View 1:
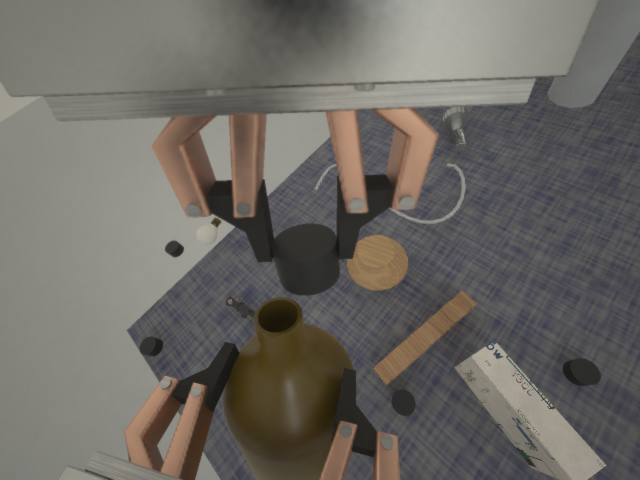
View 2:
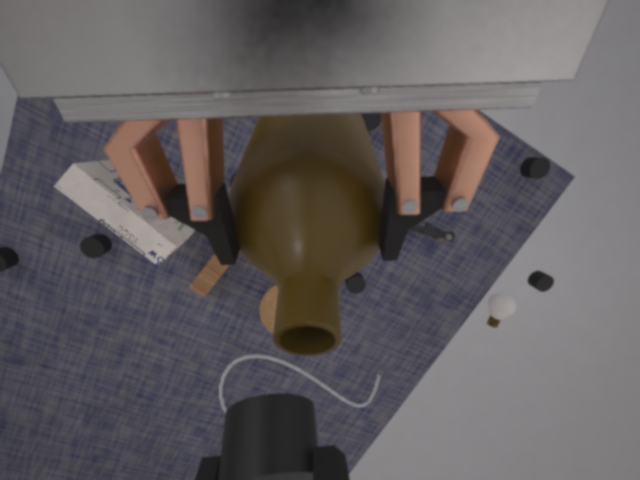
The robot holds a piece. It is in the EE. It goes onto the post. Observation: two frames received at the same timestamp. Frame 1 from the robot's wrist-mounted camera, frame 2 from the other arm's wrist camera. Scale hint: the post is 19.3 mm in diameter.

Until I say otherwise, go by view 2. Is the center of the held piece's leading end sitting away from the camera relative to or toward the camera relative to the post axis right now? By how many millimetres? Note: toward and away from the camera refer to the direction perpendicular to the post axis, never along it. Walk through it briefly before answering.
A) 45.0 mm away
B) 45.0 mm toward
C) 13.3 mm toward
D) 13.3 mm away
View 2: leading end at (271, 410), post at (307, 341)
View 1: leading end at (309, 273), post at (278, 315)
Let g be the gap along the axis, d the offset away from view 2's camera, and s the offset to the right in view 2
s ≈ -8.7 mm
In view 2 it looks 17.7 mm out along the axis: 0.88 g + 0.47 d + 0.03 s = 17.7
In view 1 it looks 14.9 mm across the axis (right is positive): 0.59 d - 0.81 s = 14.9
Solving: g = 13.3 mm, d = 13.3 mm
Answer: D
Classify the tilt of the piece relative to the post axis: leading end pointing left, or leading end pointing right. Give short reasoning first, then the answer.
Leading end at (271, 410)
10 mm back along its center line: (270, 454)
If it were straight, that would be at (266, 455)
The difference has a component of 4.1 px right
At about 4.09 px/mm, that's 4.1 / 4.09 = 1.0 mm
Its rear end leans asin(1.0 / 10) = 6° that way, so its leading end points left
Answer: left
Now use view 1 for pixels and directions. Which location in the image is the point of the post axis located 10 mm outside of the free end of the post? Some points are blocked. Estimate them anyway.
(274, 298)
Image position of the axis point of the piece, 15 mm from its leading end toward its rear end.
(303, 242)
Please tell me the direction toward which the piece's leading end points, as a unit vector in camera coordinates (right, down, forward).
[0.13, 0.81, 0.57]
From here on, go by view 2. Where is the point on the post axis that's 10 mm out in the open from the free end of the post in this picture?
(306, 378)
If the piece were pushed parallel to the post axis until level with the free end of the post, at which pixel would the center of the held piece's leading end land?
(275, 361)
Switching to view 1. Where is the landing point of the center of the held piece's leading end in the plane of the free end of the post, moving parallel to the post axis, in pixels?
(311, 296)
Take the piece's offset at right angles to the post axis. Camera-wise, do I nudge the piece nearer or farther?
nearer
